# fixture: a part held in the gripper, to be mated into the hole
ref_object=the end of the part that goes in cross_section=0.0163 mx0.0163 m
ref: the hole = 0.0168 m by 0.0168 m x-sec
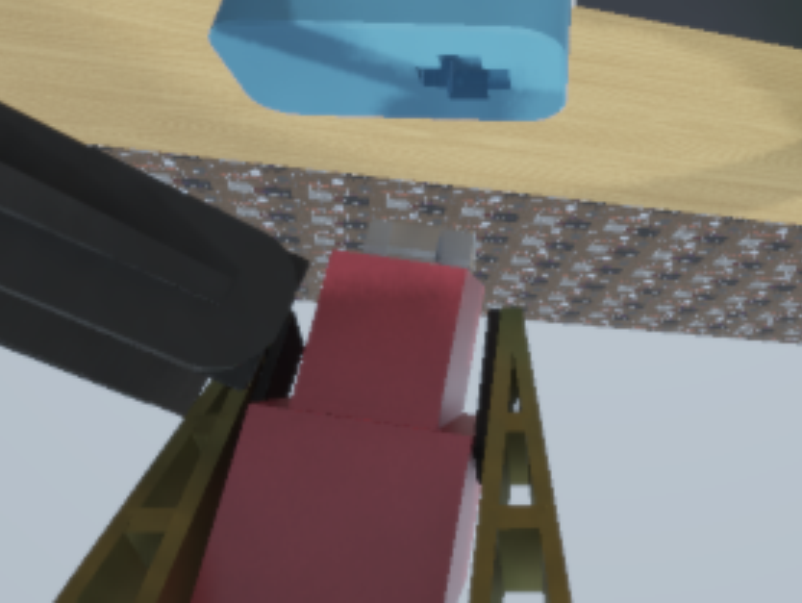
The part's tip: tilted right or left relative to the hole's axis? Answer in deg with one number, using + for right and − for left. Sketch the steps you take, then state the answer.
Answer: Tip at [426, 228]
30 mm back along its center line: [376, 459]
If it were straight, that would be at [388, 461]
The difference has a component of 13.6 px left
At about 7.47 px/mm, that's 13.6 / 7.47 = 1.8 mm
Its tail end leans asin(1.8 / 30) = 3° that way, so its tip points right
Answer: +3
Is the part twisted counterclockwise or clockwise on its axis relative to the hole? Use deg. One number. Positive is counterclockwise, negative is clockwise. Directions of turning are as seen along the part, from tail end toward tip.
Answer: -2
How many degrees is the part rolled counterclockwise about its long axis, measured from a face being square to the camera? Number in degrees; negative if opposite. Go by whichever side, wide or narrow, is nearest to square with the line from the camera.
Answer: +10
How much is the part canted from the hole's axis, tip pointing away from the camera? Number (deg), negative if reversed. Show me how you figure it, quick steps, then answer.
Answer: If it were straight, the part would be seen about 73° from end-on
It's seen about 84° from end-on
Its tail end leans 84 - 73 = 11° away from the camera, so its tip points towards the camera
Answer: -11
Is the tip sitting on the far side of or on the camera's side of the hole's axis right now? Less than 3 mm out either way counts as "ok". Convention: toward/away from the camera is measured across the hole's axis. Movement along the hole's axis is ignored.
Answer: ok
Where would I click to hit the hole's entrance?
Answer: [464, 78]
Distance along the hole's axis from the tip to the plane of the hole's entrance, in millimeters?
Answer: 27.3 mm
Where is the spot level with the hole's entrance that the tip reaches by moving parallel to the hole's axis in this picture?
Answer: [450, 74]
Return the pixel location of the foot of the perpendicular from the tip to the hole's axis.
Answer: [441, 232]
